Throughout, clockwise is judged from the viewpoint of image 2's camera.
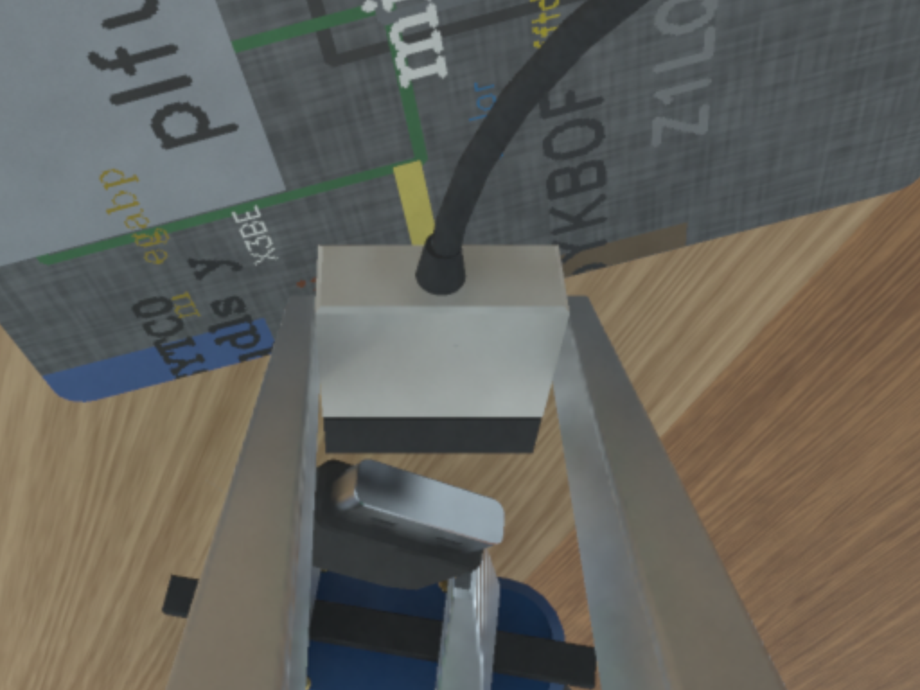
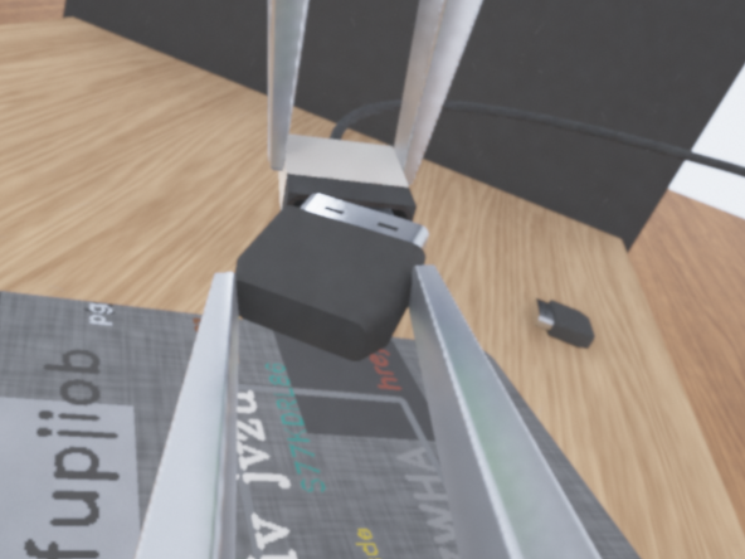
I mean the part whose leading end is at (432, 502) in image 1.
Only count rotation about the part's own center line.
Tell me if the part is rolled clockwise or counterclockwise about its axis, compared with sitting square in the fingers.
Clockwise
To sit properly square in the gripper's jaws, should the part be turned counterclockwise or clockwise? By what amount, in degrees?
Counterclockwise, 2.5°
